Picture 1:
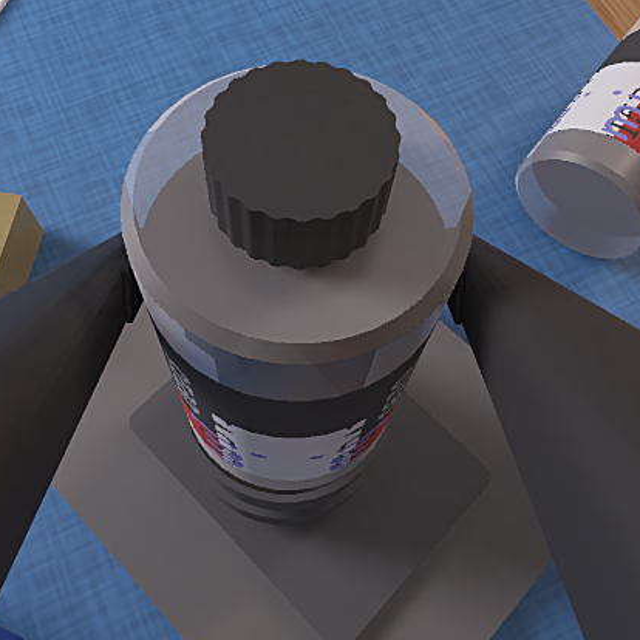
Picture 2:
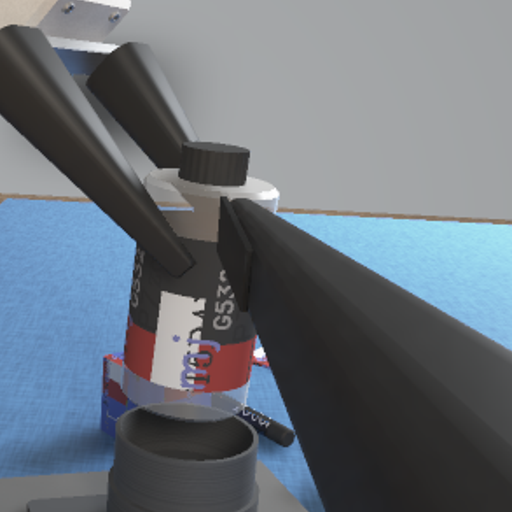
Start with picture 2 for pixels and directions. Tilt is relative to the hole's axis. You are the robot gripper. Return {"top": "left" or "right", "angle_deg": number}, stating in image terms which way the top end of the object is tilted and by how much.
{"top": "right", "angle_deg": 4}
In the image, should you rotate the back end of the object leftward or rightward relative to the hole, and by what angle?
Leftward, 4°
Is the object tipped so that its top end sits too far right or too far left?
right
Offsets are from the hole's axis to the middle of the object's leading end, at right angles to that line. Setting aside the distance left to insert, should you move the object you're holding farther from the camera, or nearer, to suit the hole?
Nearer
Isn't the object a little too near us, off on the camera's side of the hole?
No
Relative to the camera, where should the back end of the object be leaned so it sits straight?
Away from the camera
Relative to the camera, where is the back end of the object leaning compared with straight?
Toward the camera
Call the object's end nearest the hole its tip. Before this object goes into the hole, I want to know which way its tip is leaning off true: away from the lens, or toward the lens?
Away from the lens
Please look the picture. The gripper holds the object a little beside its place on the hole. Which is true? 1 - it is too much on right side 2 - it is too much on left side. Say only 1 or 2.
2
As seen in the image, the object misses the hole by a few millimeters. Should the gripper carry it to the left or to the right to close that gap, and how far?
To the right, 2.5 mm
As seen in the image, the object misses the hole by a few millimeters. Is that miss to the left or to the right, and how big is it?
To the left, 2.5 mm
